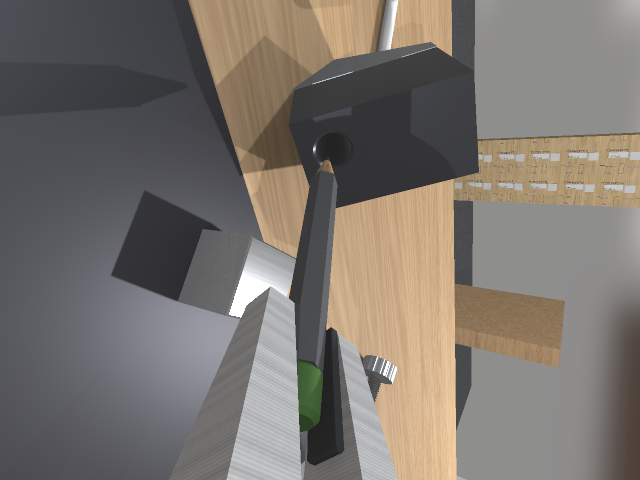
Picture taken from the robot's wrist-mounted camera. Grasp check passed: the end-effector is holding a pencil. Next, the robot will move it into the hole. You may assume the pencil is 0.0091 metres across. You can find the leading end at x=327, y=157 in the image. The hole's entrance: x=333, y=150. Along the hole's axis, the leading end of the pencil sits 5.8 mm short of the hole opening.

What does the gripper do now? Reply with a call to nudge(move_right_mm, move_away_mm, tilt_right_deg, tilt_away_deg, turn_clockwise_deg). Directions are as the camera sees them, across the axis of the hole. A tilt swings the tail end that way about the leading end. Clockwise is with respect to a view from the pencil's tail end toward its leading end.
nudge(2.4, 0.0, 5, -3, 0)
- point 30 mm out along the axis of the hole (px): x=337, y=188
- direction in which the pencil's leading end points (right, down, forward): [0.07, -0.62, 0.78]
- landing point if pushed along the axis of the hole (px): x=327, y=151
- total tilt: 6°
